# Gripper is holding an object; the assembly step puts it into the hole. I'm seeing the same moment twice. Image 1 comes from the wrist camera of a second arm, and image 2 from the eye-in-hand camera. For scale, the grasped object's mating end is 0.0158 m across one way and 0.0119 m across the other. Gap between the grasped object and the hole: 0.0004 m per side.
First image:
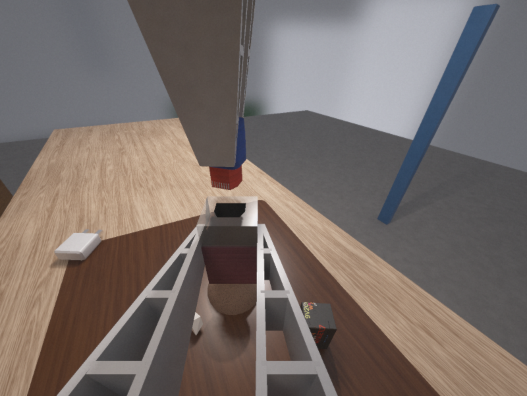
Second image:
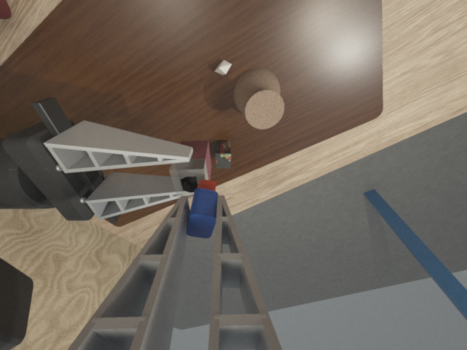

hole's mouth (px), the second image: (189, 184)
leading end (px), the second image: (205, 187)
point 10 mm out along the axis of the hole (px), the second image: (187, 193)
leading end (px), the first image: (225, 183)
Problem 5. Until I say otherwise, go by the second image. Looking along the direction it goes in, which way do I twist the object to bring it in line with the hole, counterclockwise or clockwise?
Twist it 17° counterclockwise.
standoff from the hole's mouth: 8.1 mm
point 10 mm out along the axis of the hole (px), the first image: (228, 194)
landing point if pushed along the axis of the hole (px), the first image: (227, 195)
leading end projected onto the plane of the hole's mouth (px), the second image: (206, 180)
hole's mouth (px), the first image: (229, 209)
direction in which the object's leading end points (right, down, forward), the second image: [-0.02, -0.60, 0.80]
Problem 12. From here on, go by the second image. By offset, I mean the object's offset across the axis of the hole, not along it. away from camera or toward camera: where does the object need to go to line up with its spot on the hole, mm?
away from camera, 6.9 mm
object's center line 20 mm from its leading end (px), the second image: (203, 208)
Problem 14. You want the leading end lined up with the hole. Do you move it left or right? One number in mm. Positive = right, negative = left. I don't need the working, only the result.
-12.3
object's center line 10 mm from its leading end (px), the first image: (224, 167)
